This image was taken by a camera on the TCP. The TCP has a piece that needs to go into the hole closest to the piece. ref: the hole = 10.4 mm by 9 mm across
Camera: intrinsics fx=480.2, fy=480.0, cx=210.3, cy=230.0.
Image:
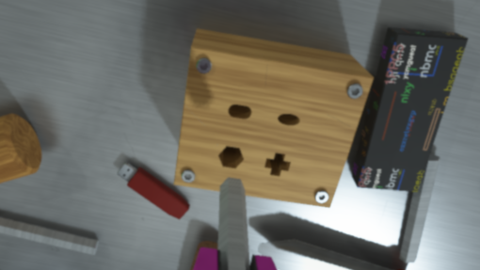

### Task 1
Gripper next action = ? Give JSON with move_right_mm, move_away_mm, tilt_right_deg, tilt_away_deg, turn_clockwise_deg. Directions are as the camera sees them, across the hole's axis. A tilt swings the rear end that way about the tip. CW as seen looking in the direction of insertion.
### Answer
{"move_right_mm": -0.3, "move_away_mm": -0.2, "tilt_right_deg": 0, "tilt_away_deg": 0, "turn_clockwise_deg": 0}
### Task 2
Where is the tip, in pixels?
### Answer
(232, 187)
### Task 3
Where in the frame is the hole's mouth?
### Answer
(231, 157)
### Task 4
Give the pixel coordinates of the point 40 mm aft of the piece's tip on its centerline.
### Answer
(233, 252)
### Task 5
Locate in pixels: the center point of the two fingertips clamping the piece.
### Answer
(232, 269)
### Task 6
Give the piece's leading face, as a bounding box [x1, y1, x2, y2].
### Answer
[220, 177, 244, 198]
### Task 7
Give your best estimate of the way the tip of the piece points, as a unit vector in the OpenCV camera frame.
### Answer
[0.03, -0.53, 0.85]
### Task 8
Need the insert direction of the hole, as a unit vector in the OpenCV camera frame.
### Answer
[0.03, -0.53, 0.85]
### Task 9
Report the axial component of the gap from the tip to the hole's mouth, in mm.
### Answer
26 mm
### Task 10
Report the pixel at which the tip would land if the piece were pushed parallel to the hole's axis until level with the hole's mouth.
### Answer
(231, 158)
